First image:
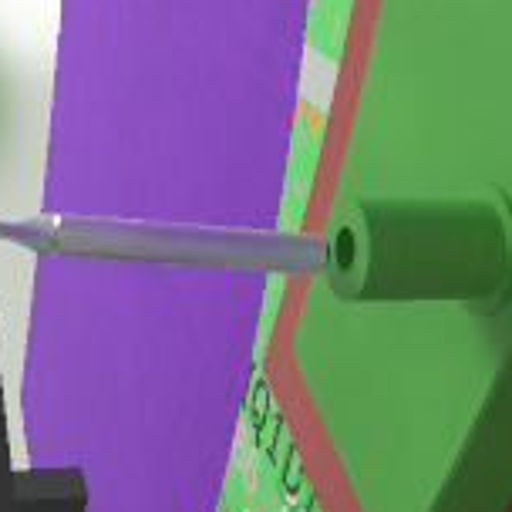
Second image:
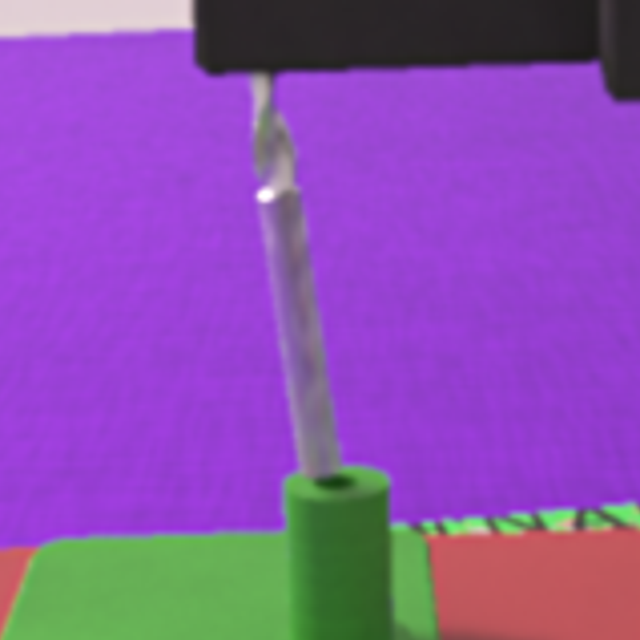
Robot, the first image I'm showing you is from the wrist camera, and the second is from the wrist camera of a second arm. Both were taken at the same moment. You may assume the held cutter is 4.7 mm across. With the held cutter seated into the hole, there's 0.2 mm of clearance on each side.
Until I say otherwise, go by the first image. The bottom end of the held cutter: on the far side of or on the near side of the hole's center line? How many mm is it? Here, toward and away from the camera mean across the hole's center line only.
far side, 2.3 mm

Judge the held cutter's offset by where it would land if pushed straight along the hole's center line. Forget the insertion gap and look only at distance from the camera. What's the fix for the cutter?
Move it toward the camera.

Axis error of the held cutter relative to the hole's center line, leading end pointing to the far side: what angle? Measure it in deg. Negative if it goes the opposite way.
-4

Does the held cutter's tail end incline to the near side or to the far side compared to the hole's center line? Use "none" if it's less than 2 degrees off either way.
far side

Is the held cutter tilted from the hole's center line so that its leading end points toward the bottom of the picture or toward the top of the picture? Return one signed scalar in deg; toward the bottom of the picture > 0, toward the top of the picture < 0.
4

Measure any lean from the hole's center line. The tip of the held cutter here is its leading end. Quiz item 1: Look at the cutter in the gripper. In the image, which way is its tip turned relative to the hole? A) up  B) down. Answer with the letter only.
B
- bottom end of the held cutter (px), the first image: [323, 255]
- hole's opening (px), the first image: [345, 249]
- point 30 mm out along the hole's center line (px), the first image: [90, 250]
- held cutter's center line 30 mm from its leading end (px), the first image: [68, 235]
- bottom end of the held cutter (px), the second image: [322, 474]
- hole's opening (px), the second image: [336, 482]
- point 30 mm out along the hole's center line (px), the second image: [326, 215]
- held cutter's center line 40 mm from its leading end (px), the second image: [267, 112]
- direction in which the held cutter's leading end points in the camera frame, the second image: [0.16, 0.95, 0.28]
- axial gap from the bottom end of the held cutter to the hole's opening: 1.6 mm
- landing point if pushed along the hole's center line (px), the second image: [322, 488]
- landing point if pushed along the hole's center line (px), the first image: [336, 255]

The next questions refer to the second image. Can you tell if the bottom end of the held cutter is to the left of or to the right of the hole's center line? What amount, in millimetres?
left, 1.6 mm
